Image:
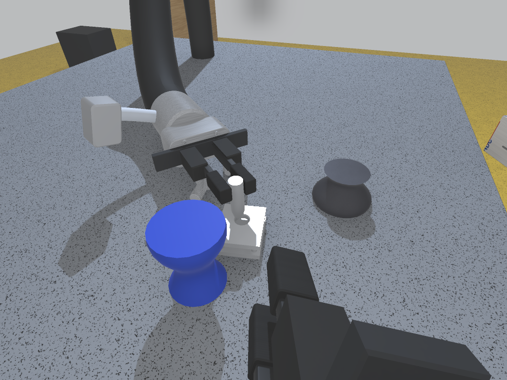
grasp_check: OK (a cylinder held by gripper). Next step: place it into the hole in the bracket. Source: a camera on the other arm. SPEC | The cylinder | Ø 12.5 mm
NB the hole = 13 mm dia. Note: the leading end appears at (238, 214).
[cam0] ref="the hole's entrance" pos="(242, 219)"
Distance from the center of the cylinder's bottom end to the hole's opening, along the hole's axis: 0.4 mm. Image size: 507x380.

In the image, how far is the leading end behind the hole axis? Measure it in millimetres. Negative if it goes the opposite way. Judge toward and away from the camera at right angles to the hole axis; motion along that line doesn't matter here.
+5.7
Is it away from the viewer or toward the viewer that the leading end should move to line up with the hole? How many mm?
5.7 mm toward
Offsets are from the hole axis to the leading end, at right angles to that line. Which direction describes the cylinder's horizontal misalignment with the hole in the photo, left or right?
Left
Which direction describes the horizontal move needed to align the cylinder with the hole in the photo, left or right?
Right
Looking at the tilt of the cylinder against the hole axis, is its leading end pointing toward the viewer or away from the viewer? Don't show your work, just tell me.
away
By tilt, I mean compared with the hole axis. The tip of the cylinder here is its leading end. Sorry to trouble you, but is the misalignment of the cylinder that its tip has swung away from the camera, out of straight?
Yes
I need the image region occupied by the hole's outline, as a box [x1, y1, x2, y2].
[234, 214, 249, 224]
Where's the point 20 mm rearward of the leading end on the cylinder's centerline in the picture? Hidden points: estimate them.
(237, 199)
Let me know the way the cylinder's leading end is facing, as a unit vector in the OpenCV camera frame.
[0.02, 0.75, 0.67]
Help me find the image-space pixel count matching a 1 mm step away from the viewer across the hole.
0.8
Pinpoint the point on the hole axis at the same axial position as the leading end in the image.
(242, 219)
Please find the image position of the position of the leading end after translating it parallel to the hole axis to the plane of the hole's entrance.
(238, 215)
